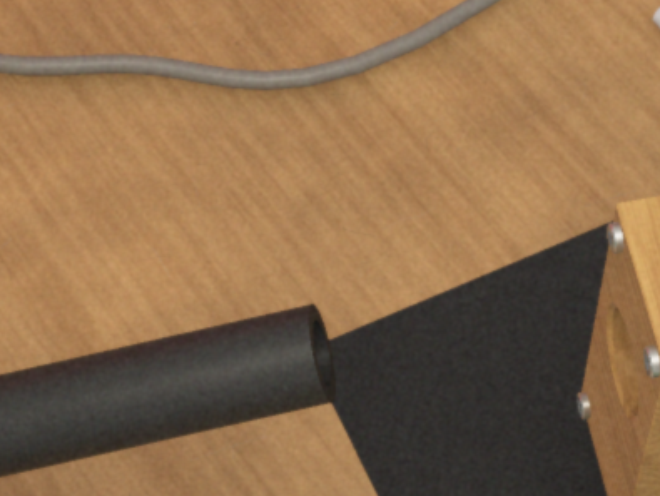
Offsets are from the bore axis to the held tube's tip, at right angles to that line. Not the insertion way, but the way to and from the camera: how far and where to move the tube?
23.8 mm closer to the camera
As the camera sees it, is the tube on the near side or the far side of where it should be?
the far side
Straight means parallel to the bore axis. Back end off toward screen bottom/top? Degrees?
Toward screen bottom, 2.4°
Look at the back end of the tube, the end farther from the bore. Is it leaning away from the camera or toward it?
Away
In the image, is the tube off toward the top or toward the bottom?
Top
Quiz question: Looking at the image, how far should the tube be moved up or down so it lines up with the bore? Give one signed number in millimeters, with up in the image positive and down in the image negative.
-14.5 mm
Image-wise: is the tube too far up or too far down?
Too far up
